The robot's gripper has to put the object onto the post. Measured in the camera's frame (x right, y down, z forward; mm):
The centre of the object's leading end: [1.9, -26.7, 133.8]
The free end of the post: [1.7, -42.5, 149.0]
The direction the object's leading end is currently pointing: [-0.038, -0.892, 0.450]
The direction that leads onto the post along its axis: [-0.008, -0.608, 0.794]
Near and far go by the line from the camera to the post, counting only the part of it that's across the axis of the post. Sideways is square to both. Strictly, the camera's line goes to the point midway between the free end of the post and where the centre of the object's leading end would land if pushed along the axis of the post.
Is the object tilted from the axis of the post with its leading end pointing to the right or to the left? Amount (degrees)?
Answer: 0°

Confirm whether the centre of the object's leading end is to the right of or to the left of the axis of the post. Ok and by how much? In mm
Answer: 0 mm

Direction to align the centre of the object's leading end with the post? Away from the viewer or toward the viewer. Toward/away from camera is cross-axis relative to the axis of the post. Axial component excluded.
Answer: toward

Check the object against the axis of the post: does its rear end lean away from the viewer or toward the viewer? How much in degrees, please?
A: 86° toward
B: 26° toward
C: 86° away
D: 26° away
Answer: D
